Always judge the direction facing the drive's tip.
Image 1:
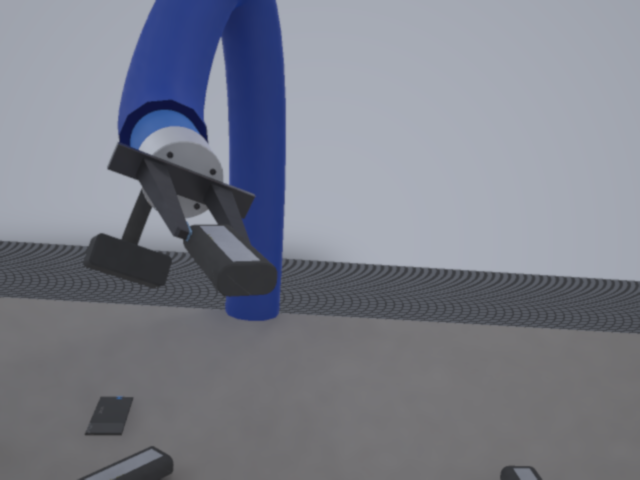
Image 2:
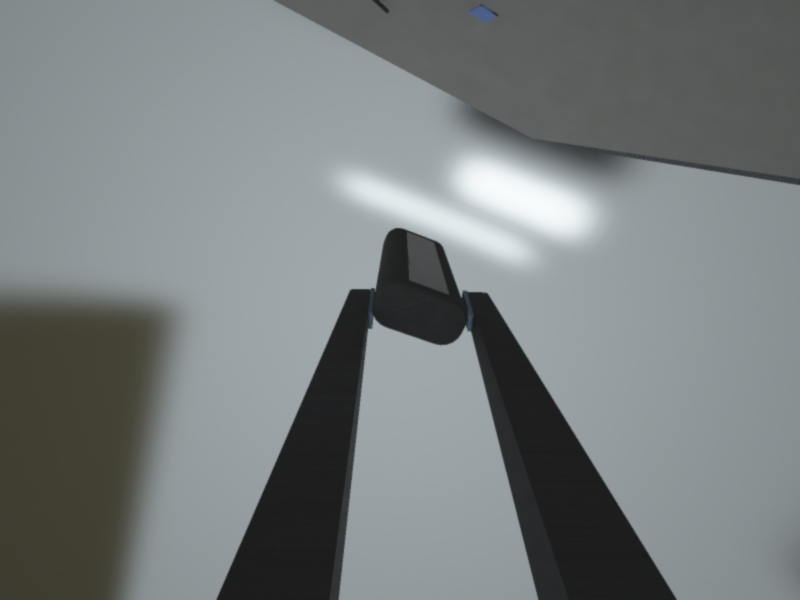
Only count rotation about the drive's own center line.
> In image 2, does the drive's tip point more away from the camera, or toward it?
away
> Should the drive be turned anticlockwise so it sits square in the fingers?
no
